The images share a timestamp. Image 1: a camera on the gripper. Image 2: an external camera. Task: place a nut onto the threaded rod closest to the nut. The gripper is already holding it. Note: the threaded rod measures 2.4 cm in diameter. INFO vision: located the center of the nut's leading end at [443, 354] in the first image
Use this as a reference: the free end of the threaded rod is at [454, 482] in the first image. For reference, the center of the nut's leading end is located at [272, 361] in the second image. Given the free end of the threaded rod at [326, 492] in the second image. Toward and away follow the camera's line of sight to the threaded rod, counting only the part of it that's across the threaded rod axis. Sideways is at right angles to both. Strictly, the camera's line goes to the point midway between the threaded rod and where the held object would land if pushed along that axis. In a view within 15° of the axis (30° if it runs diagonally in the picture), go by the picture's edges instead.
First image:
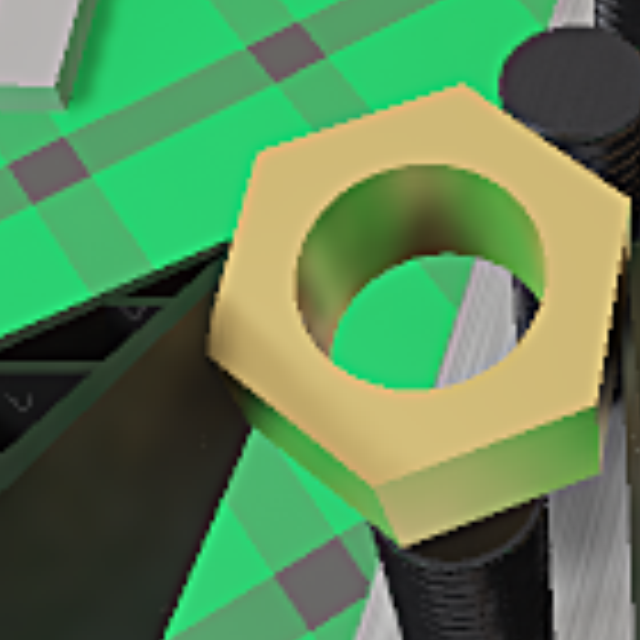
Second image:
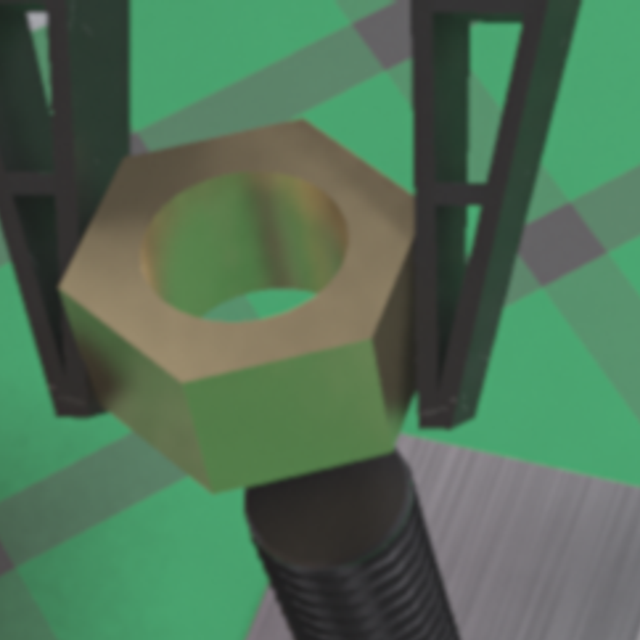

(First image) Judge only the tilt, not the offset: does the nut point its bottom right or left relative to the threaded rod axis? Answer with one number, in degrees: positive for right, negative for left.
3
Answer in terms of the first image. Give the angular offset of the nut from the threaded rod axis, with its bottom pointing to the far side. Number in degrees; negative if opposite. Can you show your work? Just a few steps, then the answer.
If it were straight, the nut would be seen about 32° from end-on
It's seen about 24° from end-on
Its back end leans 32 - 24 = 8° to the near side, so its bottom points to the far side
So: 8
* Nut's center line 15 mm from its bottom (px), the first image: [426, 296]
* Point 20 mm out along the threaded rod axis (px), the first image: [441, 405]
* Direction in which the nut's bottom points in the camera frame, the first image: [0.02, 0.41, 0.91]
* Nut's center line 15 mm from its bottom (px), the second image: [252, 277]
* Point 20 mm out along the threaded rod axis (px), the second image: [297, 410]
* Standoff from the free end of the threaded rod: 31.1 mm
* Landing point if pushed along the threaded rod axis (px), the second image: [318, 492]
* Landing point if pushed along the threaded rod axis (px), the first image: [462, 481]
